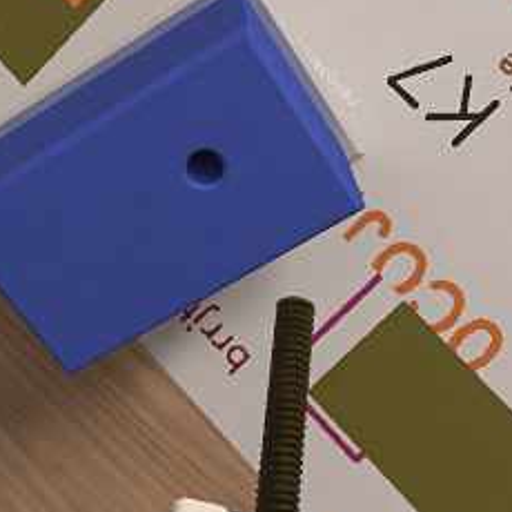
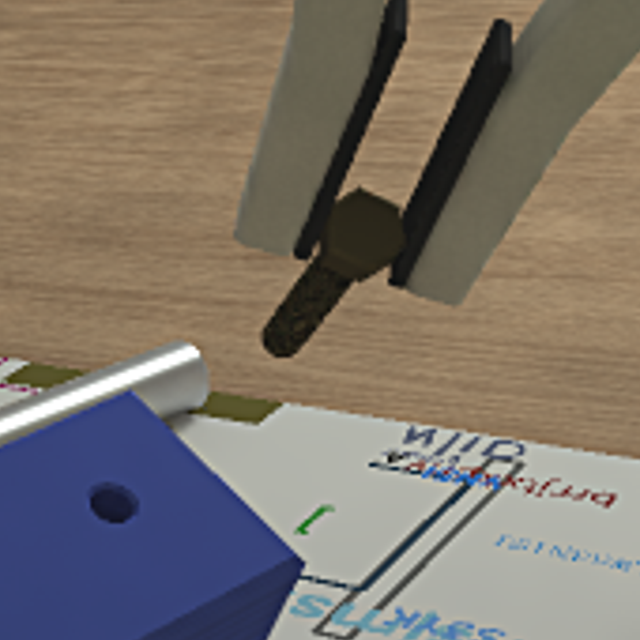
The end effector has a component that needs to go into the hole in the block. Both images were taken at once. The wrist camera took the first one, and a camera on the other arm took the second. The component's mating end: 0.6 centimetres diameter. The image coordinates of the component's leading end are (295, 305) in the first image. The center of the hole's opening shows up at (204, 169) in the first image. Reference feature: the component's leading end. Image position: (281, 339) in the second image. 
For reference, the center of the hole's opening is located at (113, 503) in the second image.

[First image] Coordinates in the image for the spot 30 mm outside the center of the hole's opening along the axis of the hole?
(208, 243)
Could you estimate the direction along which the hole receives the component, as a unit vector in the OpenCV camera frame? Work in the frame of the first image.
[0.00, -0.38, 0.92]
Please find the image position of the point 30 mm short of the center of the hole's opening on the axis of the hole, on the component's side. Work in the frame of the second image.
(166, 364)
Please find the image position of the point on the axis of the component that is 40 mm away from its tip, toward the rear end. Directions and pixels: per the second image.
(358, 237)
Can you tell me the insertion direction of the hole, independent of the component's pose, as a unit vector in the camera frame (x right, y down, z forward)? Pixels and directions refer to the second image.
[-0.20, 0.64, 0.74]
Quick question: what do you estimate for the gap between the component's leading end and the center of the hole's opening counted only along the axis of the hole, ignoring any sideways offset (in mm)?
41.1 mm
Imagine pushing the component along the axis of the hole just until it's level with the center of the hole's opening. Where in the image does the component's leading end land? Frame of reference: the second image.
(196, 531)
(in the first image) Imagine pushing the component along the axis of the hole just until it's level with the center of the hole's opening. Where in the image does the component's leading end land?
(273, 192)
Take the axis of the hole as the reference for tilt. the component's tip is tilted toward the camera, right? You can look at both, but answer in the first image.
yes
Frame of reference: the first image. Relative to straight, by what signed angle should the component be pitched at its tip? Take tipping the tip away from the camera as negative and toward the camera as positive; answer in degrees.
-28°
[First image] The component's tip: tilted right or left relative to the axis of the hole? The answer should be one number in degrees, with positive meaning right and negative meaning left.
12
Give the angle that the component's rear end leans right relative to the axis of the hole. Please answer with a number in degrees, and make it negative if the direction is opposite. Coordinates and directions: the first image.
-12
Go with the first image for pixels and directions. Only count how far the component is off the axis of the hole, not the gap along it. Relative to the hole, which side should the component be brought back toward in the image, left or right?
Left
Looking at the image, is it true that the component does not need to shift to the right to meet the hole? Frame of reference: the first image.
Yes
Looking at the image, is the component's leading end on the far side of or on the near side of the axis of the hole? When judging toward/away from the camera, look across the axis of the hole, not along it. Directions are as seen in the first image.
Far side
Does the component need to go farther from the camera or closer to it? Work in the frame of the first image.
Closer to the camera, by 6.5 mm.
